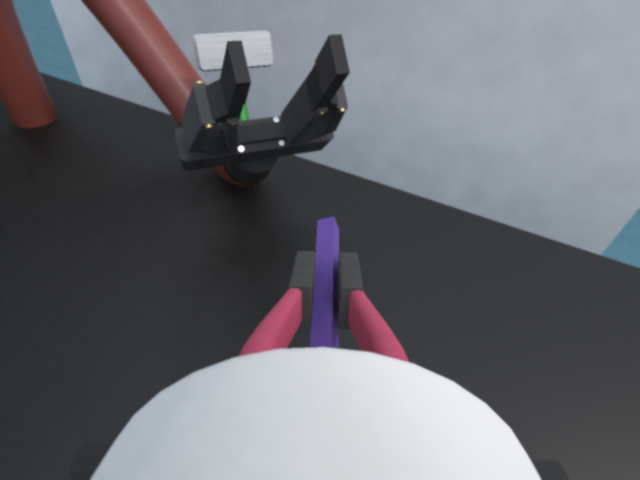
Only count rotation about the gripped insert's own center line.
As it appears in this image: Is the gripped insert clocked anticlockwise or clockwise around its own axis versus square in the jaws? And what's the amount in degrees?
anticlockwise, 19°
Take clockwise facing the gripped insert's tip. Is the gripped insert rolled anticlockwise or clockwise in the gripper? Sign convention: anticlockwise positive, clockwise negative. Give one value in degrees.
-19
